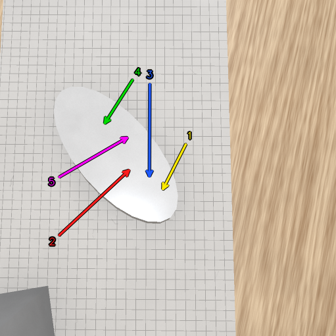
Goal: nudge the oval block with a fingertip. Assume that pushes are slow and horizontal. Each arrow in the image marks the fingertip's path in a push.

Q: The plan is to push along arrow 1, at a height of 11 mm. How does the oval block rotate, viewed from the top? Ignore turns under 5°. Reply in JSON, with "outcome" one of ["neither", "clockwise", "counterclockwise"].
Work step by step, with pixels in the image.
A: The push goes from (185, 144) to (163, 188).
In the image, it goes mostly down.
The center of mass is at (115, 154).
The push's line passes right of the center of mass.
Pushing down, right of the center of mass, turns it clockwise.
Answer: {"outcome": "clockwise"}
